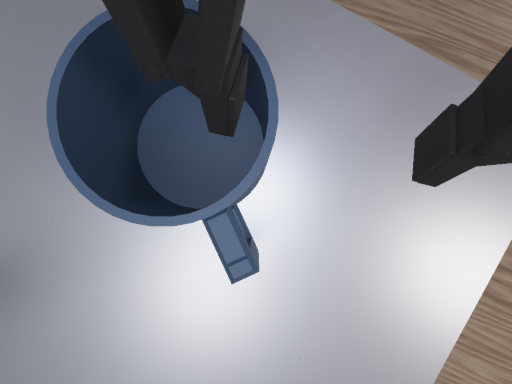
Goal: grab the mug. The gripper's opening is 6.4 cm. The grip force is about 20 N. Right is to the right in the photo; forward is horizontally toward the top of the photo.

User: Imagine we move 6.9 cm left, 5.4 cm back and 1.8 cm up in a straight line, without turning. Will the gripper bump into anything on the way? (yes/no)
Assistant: no
